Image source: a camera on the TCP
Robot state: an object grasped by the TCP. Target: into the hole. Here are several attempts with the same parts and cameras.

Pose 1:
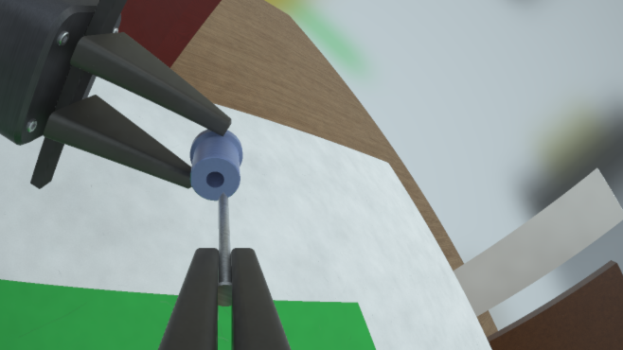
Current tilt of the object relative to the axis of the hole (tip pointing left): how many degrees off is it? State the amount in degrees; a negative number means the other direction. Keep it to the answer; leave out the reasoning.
+1

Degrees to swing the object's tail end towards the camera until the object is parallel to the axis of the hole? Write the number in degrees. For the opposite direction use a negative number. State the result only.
0

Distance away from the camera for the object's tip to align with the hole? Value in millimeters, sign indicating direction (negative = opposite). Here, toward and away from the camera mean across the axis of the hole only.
-3.8

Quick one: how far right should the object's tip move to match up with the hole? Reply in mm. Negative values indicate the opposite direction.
-2.8

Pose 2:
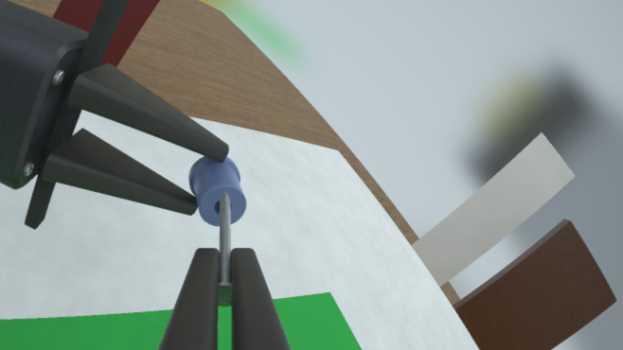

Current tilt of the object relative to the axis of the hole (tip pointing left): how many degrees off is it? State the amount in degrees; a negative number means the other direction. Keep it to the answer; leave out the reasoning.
-9

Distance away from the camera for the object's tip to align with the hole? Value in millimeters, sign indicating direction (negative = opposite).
+6.2

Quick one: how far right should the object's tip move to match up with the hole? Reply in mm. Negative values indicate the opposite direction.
-2.2

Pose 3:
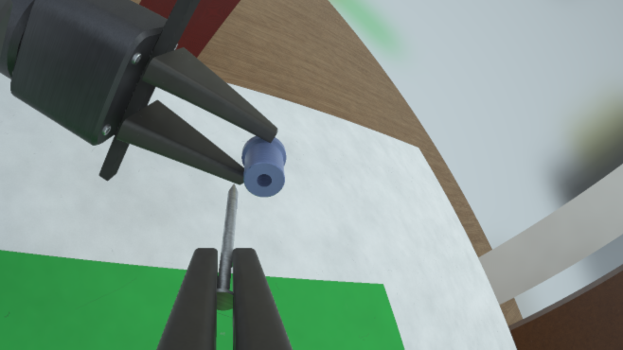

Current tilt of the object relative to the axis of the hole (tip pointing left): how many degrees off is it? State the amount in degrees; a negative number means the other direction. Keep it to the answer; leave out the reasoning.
0

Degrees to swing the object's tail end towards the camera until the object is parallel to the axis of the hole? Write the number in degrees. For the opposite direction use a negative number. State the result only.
+3

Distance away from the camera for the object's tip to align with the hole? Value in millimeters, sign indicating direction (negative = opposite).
+14.0

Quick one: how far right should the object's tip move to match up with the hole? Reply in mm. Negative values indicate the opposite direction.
+10.6

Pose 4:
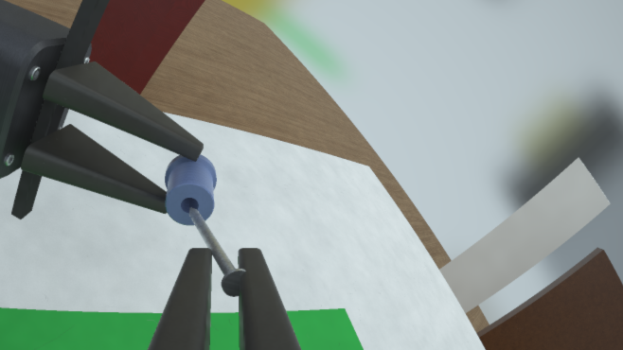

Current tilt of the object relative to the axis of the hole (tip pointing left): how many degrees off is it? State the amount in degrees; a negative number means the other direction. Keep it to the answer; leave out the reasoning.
+13

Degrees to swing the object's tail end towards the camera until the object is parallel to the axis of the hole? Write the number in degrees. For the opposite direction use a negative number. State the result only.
-9

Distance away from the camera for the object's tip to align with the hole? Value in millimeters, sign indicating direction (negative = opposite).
-0.3

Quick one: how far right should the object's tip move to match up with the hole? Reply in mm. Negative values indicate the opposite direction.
-0.3

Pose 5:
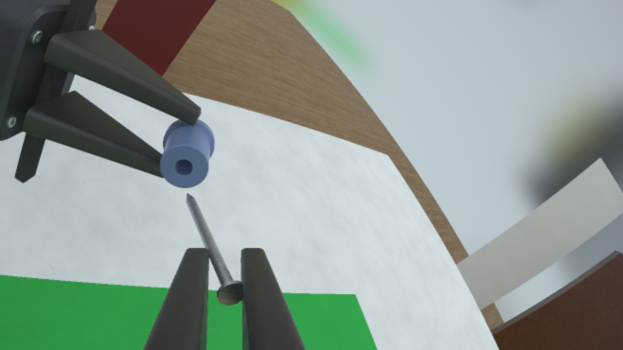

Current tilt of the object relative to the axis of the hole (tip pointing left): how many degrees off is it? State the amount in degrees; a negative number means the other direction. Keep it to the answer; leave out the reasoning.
+17

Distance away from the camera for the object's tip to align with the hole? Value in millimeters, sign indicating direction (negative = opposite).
-5.3

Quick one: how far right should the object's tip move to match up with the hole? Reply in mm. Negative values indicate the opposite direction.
-2.7

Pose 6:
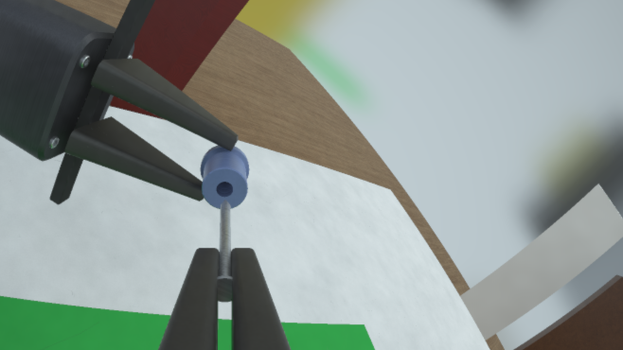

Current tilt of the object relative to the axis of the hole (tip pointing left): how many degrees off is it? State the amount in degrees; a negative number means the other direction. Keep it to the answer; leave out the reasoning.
0

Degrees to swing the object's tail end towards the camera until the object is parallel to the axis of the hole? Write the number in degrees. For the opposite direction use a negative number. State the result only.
0

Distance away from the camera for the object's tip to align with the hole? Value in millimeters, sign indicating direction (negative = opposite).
+0.9

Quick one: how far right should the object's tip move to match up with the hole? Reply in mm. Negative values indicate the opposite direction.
-0.2

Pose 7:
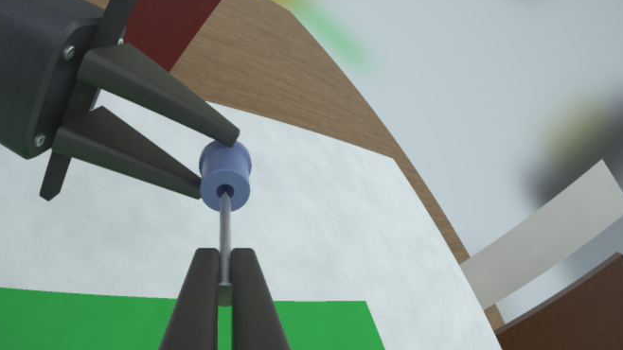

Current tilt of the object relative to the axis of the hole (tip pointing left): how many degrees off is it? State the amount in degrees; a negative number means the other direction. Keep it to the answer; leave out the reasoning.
0

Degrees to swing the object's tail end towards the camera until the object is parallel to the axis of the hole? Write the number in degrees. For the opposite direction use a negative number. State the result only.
0

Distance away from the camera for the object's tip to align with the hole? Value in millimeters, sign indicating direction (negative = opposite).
0.0

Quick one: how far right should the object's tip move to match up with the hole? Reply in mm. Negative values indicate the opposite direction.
0.0

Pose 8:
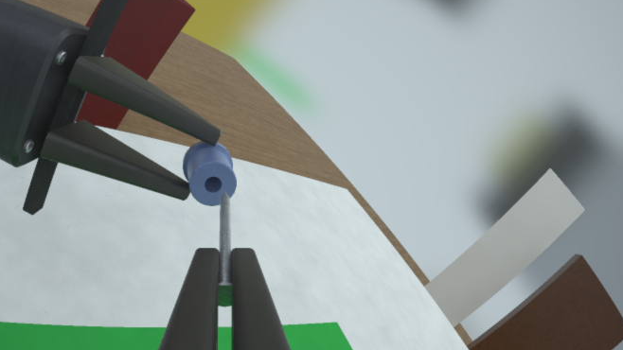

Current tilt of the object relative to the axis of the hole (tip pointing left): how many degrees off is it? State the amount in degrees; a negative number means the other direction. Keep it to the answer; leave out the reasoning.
-9

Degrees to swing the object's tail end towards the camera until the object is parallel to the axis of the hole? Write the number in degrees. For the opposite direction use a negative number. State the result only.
+5

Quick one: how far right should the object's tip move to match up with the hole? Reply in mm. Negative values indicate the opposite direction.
-3.0
